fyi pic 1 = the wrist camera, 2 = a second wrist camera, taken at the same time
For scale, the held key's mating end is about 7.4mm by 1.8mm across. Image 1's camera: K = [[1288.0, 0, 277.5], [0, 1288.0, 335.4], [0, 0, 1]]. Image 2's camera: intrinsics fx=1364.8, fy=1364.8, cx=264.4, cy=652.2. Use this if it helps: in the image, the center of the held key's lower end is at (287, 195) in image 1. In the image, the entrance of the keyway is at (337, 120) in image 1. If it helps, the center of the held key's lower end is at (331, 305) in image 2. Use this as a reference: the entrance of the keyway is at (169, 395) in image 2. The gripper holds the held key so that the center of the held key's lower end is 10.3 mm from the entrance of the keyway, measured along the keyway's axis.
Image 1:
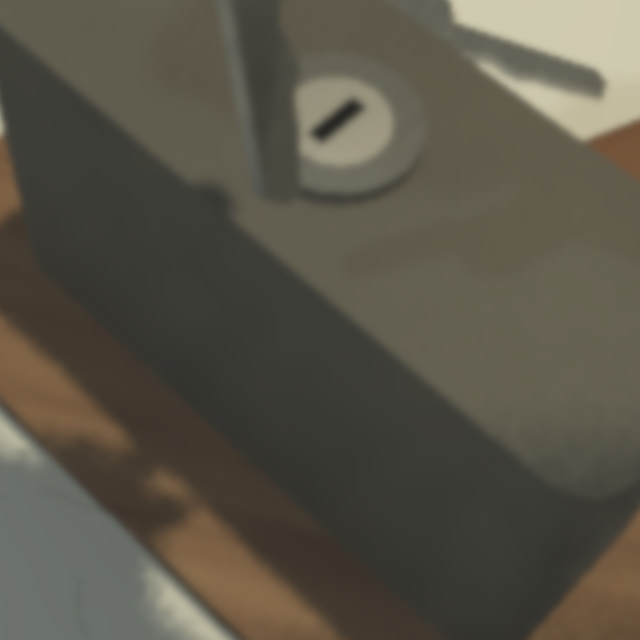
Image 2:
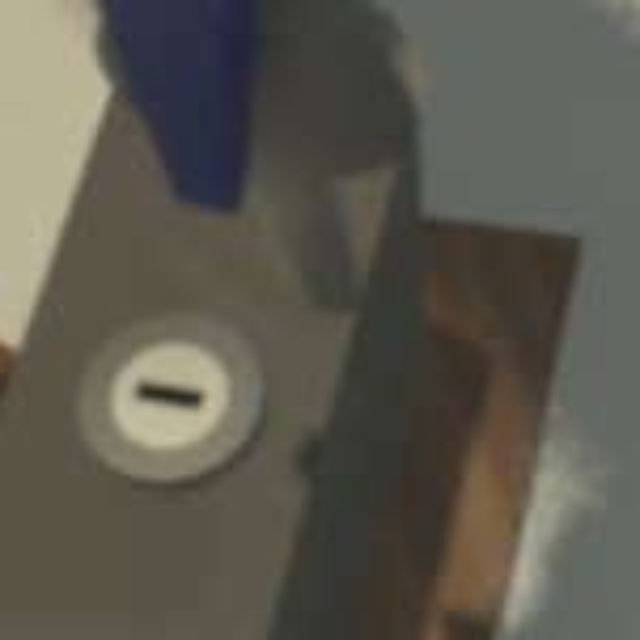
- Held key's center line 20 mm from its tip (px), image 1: (264, 48)
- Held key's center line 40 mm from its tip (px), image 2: (269, 105)
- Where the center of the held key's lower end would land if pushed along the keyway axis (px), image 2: (339, 356)
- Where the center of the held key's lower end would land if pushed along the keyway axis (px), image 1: (283, 250)

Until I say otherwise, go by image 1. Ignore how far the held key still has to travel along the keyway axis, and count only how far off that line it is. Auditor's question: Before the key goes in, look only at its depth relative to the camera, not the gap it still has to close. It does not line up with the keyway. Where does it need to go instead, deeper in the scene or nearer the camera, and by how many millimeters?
Deeper in the scene, 19.2 mm

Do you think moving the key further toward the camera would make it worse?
Yes

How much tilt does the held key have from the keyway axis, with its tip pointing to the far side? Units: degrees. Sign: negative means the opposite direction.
-6

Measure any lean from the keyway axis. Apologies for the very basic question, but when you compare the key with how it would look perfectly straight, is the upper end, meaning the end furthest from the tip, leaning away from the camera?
Yes

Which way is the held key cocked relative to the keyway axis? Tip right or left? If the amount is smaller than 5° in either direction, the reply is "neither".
Right

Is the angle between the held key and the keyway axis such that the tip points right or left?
Right
